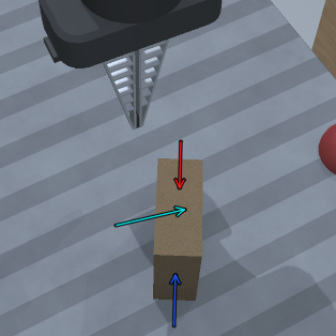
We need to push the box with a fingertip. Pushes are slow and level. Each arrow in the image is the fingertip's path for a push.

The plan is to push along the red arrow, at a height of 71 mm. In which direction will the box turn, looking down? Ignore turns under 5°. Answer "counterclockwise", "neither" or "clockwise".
neither
